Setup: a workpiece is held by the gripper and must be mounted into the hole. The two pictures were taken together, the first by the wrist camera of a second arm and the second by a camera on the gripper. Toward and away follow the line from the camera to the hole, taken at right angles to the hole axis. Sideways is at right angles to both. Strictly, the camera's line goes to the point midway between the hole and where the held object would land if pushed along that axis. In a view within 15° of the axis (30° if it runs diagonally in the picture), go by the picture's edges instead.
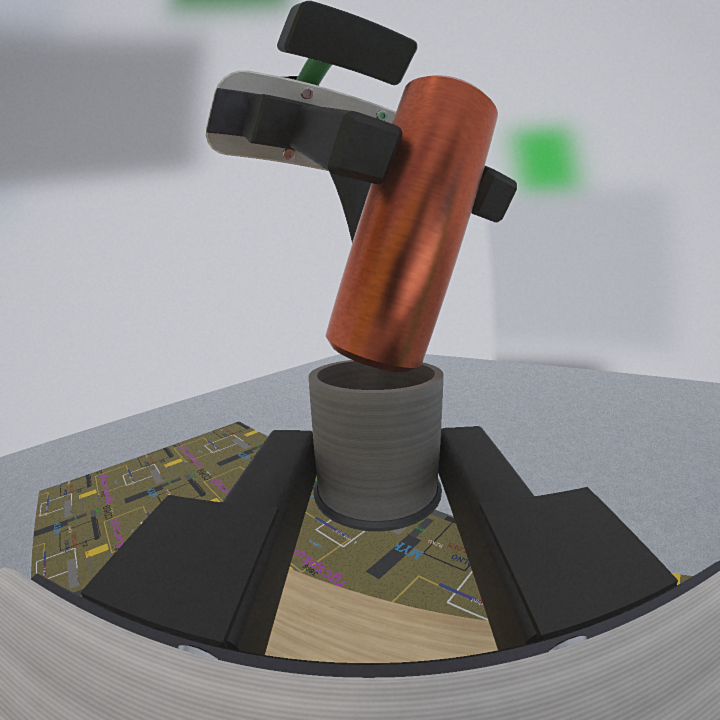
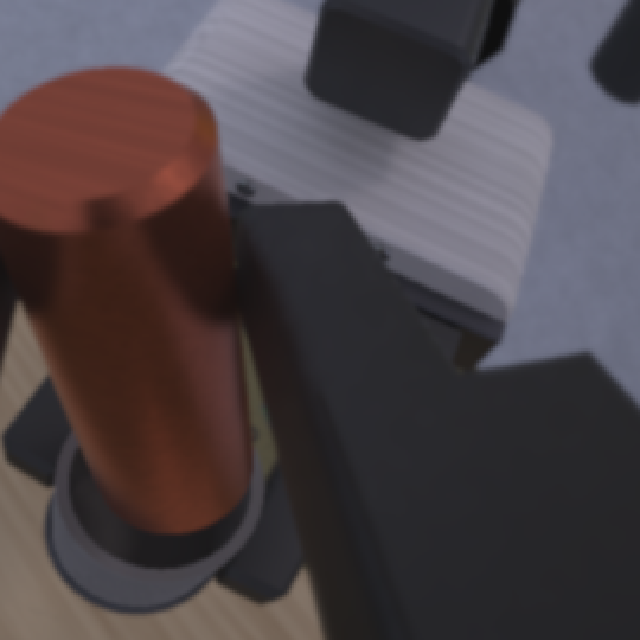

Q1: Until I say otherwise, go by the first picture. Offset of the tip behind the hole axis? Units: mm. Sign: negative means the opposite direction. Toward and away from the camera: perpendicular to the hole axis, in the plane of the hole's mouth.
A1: -1.8
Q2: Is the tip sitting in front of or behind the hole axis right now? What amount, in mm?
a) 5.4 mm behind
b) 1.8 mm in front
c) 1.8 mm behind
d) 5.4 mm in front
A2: b
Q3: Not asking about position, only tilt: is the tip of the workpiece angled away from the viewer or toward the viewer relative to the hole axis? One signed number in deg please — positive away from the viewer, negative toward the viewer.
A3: +2
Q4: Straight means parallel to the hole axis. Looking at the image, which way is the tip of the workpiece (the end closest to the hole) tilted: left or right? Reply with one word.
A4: left
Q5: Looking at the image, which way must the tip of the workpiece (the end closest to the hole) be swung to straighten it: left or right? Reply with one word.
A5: right
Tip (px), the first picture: [371, 355]
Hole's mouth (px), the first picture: [375, 372]
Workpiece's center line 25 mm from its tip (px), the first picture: [402, 259]
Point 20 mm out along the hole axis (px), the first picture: [374, 294]
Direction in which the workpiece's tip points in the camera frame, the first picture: [-0.29, 0.93, 0.24]
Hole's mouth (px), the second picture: [161, 482]
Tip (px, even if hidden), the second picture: [175, 469]
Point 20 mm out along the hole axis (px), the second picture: [179, 446]
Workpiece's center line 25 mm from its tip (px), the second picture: [155, 388]
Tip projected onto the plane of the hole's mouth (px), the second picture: [171, 477]
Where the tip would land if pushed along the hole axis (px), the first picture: [372, 374]
